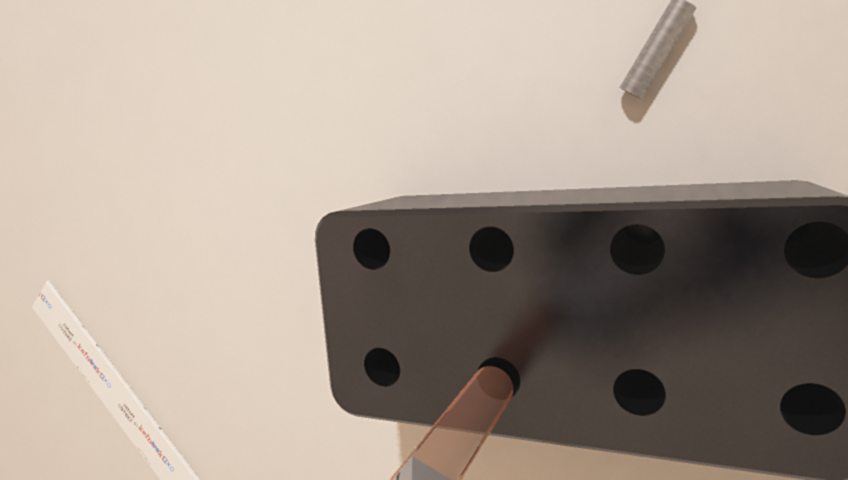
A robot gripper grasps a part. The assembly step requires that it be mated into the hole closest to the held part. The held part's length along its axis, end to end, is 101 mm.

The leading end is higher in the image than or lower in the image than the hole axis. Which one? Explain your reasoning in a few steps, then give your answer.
Leading end at [493, 384], hole at [498, 378]
Gap along the axis ≈ 3.0 mm
Pushed straight in, it lands at [496, 380]
Its miss has a component of 2.4 px toward the bottom of the picture
Scale that way ≈ 3.17 px/mm
Offset = 2.4 / 3.17 = 0.8 mm
Answer: lower
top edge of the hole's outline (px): [498, 357]
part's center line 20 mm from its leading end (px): [471, 416]
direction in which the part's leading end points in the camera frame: [0.40, -0.17, 0.90]
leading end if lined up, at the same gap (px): [495, 382]
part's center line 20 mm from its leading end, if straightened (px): [471, 416]
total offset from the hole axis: 0.9 mm
